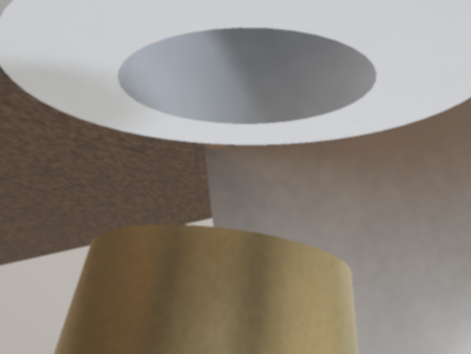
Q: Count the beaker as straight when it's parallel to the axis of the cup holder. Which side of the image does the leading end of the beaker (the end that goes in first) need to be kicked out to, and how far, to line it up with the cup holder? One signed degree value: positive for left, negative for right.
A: 6°
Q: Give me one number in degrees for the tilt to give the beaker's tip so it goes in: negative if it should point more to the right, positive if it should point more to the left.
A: +6°
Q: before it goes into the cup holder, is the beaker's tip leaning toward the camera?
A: no
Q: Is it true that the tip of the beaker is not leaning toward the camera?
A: Yes
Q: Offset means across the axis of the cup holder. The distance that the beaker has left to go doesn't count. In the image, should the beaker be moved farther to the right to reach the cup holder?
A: Yes
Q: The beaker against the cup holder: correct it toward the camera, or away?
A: toward the camera
